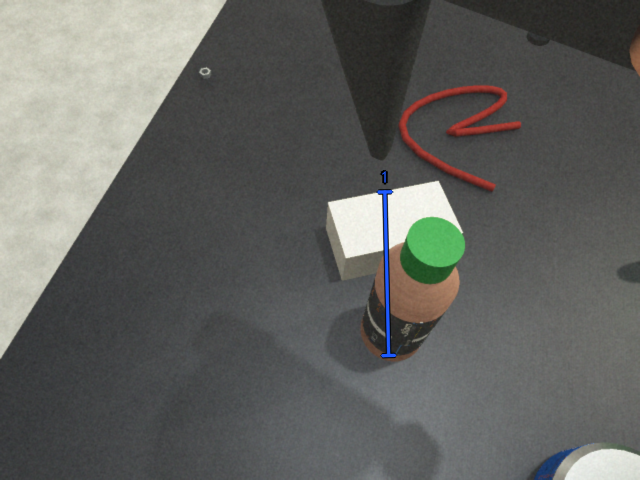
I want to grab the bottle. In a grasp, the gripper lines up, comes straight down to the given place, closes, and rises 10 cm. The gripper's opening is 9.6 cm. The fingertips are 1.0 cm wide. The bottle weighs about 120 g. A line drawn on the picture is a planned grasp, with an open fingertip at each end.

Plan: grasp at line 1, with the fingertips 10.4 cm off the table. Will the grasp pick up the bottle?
No

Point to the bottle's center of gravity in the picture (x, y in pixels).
(406, 300)
